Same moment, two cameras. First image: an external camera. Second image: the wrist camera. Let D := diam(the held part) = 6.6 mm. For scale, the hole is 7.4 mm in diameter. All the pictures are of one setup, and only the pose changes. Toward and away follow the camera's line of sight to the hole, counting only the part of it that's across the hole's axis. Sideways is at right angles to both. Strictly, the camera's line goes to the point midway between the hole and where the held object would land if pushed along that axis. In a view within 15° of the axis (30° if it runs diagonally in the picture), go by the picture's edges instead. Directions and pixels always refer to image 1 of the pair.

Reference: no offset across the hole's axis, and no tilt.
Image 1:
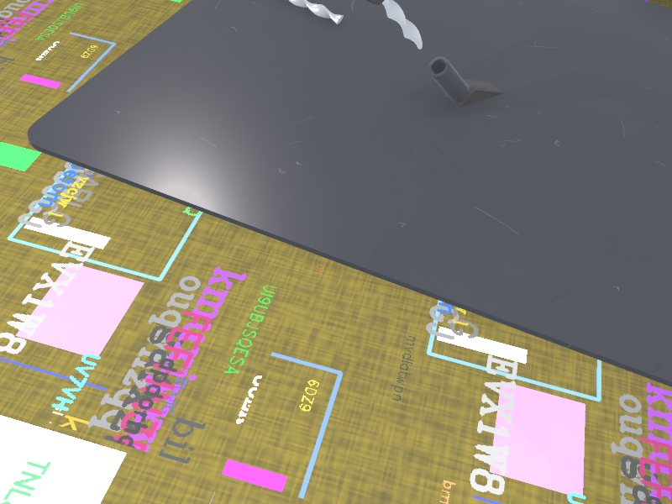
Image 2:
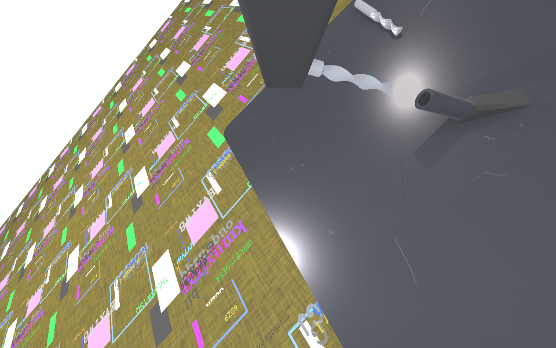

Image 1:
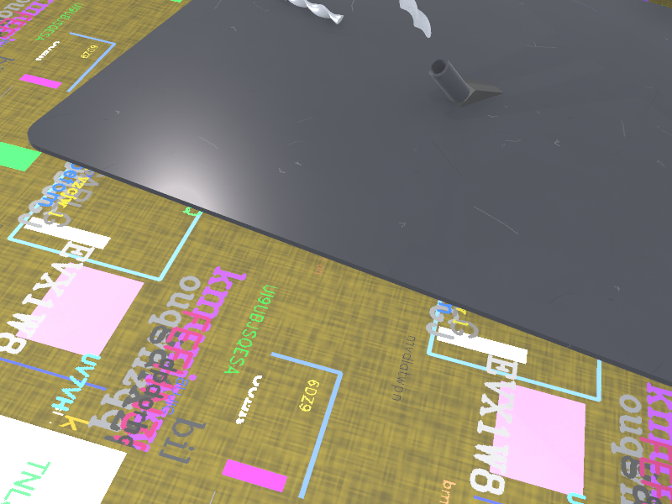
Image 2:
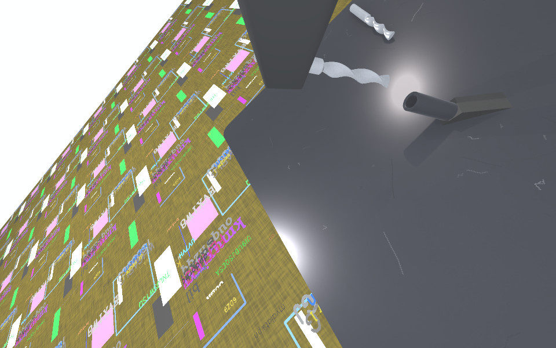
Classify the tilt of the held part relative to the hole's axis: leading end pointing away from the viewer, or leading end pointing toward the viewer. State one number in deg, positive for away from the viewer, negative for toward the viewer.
6

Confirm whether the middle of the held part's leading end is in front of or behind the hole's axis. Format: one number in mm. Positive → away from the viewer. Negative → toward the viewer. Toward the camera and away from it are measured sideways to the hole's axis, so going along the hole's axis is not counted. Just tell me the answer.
2.4

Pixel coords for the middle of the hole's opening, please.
(438, 66)

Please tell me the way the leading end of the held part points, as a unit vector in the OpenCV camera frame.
[0.43, 0.21, 0.87]

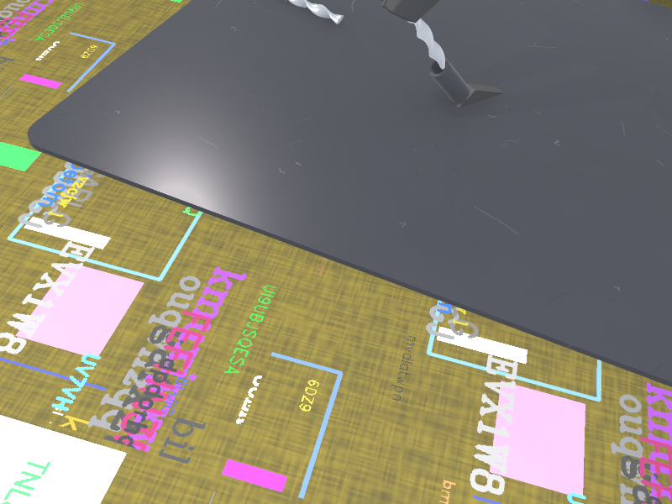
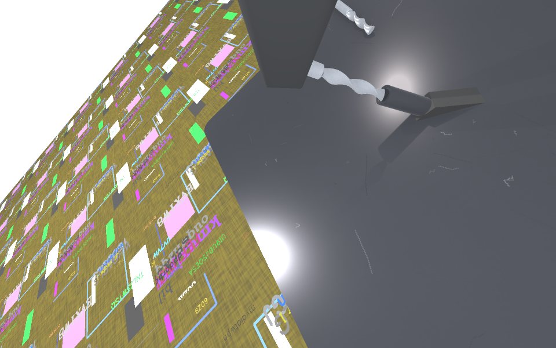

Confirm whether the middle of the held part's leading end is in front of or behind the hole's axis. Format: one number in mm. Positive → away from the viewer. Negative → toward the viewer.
-2.4

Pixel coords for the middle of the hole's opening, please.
(438, 66)

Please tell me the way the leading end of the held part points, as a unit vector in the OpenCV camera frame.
[0.43, 0.32, 0.85]
